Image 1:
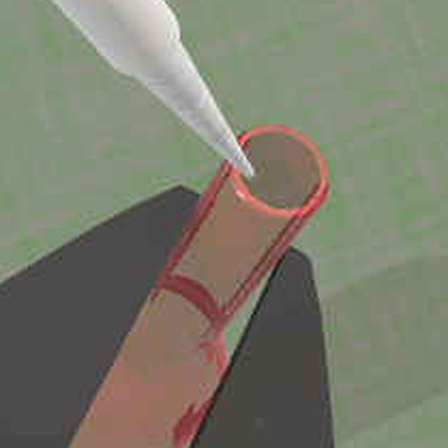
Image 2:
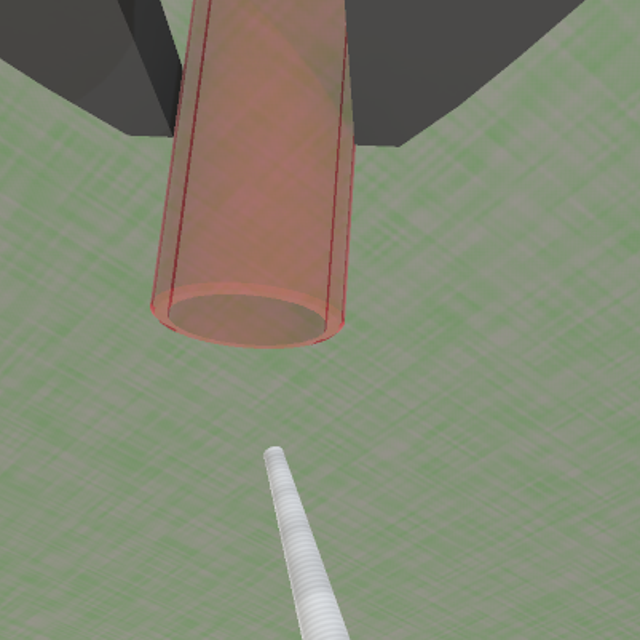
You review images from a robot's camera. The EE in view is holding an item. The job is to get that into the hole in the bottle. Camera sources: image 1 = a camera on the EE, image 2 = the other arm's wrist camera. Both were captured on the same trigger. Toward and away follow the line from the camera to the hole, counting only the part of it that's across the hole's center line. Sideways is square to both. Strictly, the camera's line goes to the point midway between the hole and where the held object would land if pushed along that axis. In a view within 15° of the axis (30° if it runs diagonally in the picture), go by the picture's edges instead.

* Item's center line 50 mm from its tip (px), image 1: [145, 43]
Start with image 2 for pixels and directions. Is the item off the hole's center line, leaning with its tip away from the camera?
Yes
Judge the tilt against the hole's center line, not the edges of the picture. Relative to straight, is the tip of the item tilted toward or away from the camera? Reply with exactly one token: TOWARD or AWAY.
AWAY
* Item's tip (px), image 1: [249, 173]
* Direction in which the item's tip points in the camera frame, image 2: [-0.33, -0.65, 0.69]
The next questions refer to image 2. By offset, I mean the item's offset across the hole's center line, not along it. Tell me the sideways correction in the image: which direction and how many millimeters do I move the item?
Left, 2.5 mm
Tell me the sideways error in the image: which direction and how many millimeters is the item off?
Right, 2.5 mm
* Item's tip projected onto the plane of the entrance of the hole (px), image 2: [288, 272]
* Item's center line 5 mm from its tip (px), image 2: [291, 518]
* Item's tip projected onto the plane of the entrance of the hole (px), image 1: [223, 214]
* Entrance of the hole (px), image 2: [248, 321]
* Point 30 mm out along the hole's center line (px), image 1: [357, 56]
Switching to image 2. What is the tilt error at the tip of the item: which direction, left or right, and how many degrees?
Left, 16°
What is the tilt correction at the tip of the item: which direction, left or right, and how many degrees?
Right, 16°
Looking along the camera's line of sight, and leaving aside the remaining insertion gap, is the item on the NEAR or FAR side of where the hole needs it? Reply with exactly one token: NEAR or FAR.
NEAR
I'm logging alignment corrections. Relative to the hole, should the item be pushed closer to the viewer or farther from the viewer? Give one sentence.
It should be pushed farther from the viewer.
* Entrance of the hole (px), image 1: [279, 169]
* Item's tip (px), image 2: [273, 452]
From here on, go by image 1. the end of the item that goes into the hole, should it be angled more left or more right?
left
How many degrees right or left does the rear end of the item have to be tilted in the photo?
17° right.
